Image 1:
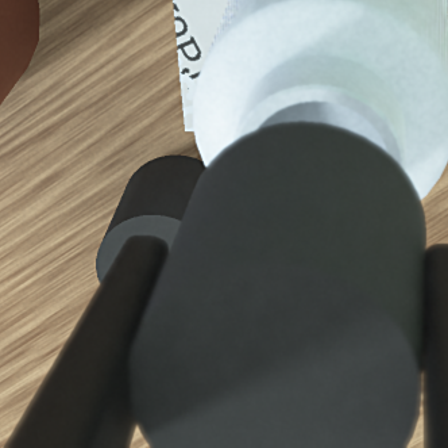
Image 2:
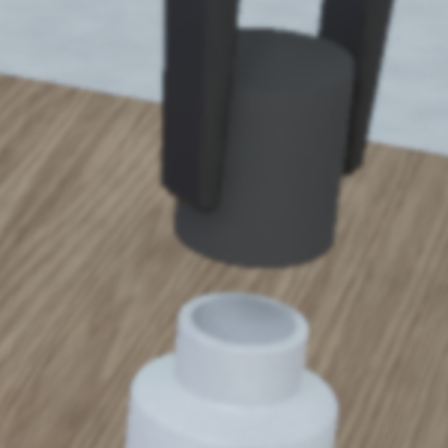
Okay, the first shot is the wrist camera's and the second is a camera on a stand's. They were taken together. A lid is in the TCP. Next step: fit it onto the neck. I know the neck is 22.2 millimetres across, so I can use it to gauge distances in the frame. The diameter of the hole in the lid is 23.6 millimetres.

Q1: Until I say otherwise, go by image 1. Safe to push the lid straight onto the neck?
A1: Yes. It's lined up and straight, so guide it straight on.

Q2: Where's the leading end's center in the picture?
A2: (307, 230)

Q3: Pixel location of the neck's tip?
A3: (317, 167)

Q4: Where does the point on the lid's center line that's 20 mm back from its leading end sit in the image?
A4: (287, 324)

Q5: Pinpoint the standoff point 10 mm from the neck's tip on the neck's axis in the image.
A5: (312, 204)

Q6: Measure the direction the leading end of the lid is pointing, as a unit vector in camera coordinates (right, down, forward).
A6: [0.04, -0.37, 0.93]

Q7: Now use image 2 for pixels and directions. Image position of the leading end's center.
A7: (253, 233)

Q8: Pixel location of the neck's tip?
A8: (243, 320)

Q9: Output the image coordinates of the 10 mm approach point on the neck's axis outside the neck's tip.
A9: (250, 268)

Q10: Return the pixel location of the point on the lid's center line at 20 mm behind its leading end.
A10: (264, 123)

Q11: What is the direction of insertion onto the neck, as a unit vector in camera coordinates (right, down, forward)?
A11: [-0.08, 0.87, 0.49]

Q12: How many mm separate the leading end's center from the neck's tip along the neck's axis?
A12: 16 mm

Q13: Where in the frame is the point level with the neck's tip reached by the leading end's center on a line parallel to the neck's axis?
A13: (243, 320)

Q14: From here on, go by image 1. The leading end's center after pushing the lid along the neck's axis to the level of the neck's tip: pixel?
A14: (316, 167)

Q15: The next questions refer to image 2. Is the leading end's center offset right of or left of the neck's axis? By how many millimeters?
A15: 0 mm
